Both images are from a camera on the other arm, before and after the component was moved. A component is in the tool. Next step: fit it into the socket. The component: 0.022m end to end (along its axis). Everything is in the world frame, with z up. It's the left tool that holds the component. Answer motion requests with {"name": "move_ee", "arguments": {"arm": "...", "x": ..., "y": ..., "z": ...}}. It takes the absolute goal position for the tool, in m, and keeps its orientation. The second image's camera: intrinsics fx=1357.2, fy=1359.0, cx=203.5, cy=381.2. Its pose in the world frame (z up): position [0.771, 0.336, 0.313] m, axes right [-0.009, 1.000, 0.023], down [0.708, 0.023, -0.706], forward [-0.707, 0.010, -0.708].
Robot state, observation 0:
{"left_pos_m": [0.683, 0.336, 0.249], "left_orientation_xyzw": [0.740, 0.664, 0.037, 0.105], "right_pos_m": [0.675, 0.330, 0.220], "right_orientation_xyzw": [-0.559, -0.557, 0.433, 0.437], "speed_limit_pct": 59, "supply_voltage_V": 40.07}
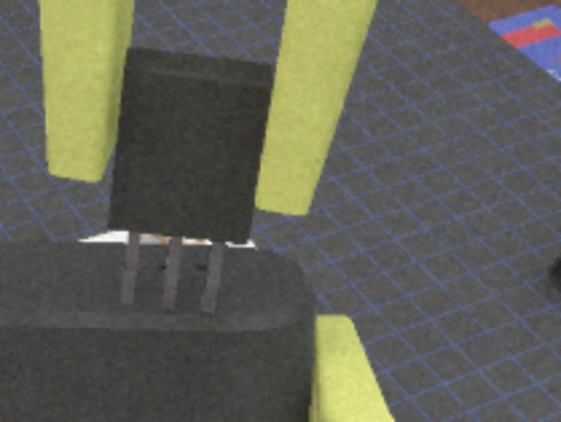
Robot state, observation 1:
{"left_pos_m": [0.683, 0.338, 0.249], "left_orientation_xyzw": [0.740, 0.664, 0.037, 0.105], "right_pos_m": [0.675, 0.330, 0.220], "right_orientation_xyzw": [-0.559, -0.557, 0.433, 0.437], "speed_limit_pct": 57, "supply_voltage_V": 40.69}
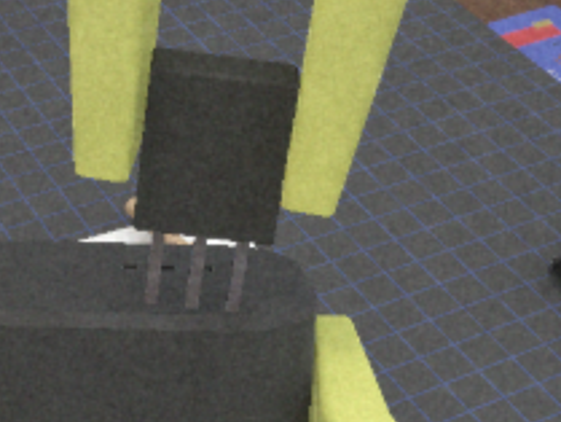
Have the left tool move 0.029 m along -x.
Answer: {"name": "move_ee", "arguments": {"arm": "left", "x": 0.654, "y": 0.338, "z": 0.249}}
